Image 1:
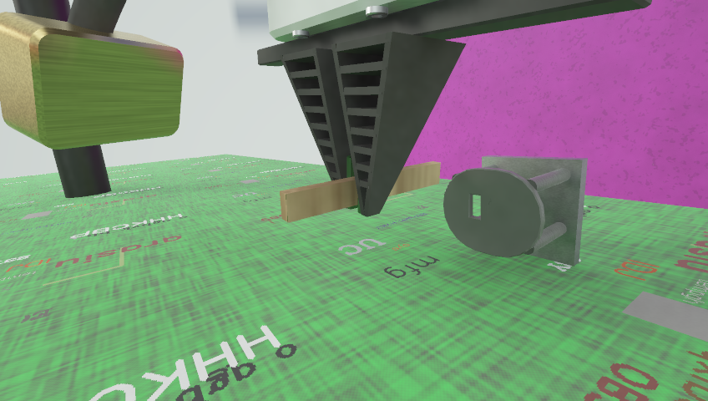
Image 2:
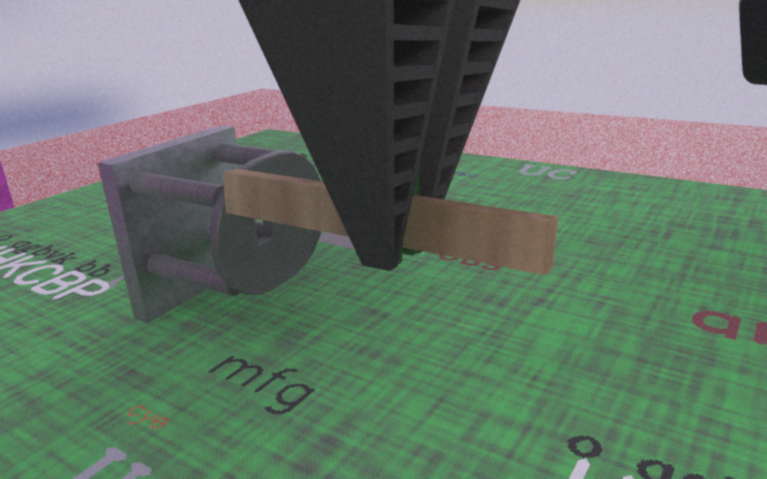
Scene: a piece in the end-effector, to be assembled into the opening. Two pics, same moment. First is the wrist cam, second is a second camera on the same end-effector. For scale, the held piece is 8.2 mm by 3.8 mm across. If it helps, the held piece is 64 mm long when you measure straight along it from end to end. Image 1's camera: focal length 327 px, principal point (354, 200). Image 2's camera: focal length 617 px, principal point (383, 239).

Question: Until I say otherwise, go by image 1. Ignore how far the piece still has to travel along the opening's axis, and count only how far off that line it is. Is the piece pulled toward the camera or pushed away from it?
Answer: pushed
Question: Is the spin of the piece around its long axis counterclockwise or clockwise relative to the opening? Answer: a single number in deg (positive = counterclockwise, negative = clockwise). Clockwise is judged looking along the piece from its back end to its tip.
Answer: -6
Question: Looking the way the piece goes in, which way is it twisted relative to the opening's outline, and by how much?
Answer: Clockwise, 6°
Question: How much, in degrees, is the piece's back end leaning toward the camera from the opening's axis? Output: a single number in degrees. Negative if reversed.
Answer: 0
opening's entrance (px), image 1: (474, 206)
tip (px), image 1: (436, 172)
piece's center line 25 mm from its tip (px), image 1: (389, 183)
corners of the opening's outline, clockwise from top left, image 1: (469, 194), (480, 195), (479, 218), (469, 216)
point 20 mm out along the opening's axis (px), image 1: (440, 218)
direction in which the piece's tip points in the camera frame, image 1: [0.79, -0.20, 0.58]
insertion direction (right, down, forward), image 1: [0.79, -0.20, 0.58]
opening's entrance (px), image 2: (263, 223)
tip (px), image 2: (230, 190)
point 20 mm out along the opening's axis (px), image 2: (335, 237)
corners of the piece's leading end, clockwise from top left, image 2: (222, 172), (236, 168), (238, 208), (225, 212)
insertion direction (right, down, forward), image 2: [-0.86, -0.17, 0.48]
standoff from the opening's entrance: 5.1 mm
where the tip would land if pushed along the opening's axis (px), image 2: (212, 187)
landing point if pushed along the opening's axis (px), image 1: (444, 170)
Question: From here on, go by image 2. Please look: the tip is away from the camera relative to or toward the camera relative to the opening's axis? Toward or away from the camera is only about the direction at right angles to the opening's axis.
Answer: toward
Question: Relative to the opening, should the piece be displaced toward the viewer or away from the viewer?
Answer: Away from the viewer
